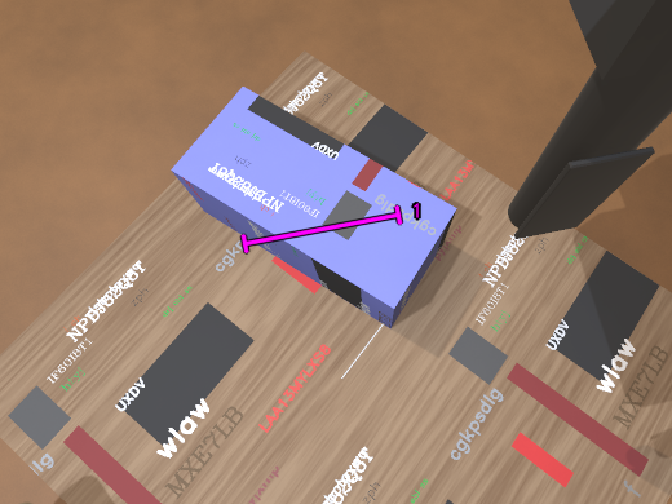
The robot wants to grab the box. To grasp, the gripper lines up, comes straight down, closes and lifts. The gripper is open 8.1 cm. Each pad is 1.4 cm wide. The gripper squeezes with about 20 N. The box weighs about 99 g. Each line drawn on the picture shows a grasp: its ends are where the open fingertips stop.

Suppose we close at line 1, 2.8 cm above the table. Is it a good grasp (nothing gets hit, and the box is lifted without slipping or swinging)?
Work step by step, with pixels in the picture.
Open fingertips: (244, 243) and (398, 214)
Way in: a finger hits the box at (399, 182).
Answer: No.
